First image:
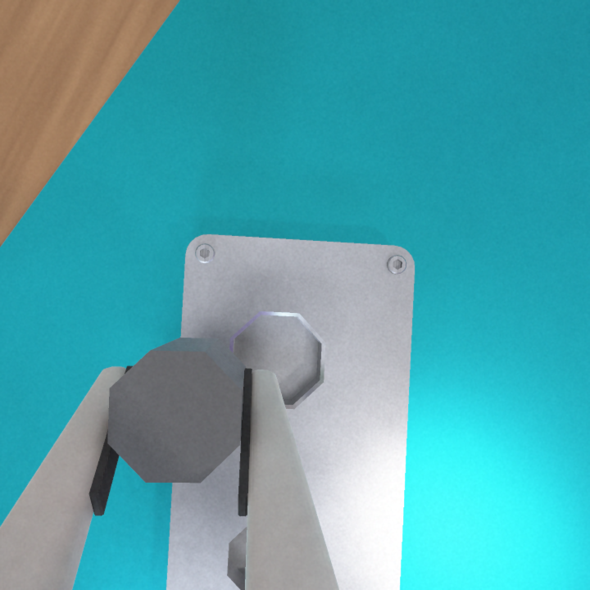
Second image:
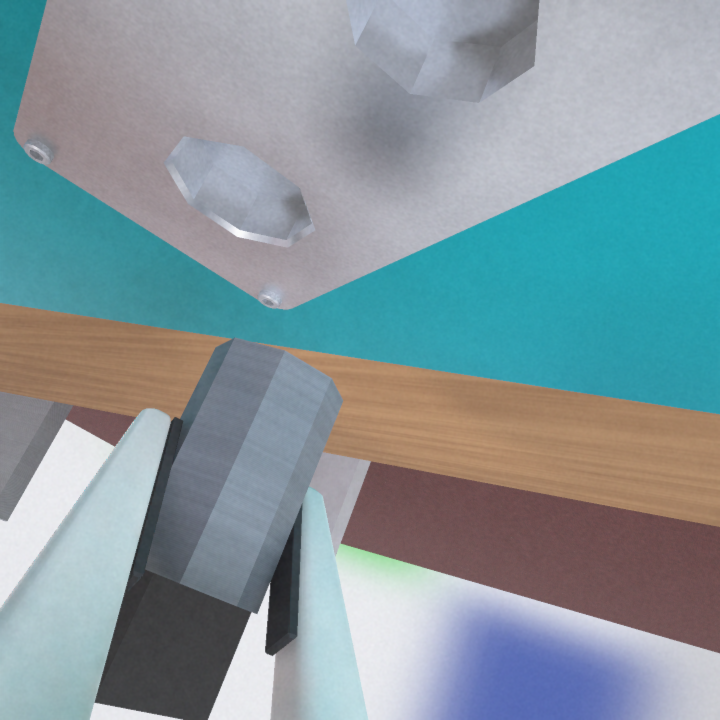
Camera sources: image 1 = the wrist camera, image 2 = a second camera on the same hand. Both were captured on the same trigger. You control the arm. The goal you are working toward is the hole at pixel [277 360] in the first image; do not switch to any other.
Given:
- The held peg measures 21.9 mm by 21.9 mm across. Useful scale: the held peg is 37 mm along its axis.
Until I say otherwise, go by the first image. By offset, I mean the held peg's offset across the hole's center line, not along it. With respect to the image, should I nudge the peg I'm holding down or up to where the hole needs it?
up
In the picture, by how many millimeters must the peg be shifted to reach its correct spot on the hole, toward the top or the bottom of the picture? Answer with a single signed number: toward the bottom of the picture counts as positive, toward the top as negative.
-3 mm
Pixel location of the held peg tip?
[198, 385]
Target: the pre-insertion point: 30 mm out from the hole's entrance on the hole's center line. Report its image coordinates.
[282, 373]
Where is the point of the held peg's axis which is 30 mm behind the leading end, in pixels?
[180, 409]
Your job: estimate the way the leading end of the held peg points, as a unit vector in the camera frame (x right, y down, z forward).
[-0.07, 0.02, 1.00]
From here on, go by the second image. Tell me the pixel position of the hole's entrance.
[240, 196]
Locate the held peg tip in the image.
[279, 374]
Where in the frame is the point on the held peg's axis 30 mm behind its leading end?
[204, 542]
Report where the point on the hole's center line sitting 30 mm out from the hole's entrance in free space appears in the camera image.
[164, 338]
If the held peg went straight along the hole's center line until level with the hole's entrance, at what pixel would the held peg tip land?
[335, 250]
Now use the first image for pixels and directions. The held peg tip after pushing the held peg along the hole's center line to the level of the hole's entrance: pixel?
[207, 371]
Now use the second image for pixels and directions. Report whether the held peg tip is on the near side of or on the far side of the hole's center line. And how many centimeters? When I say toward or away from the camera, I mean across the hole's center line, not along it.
far side, 0.1 cm
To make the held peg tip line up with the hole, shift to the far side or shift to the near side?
near side
